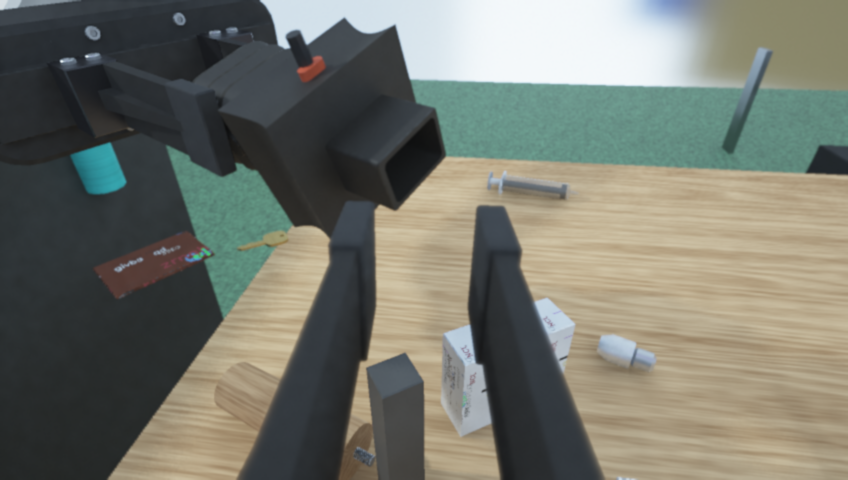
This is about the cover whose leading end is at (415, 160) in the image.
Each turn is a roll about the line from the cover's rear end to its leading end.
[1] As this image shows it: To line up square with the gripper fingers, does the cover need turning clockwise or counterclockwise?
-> clockwise
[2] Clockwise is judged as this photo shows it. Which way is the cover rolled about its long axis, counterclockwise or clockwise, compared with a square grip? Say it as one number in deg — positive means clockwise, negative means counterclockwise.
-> -18
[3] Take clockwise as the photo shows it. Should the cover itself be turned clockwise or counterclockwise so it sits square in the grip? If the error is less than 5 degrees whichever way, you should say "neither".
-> clockwise
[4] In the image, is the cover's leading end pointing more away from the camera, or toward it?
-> toward
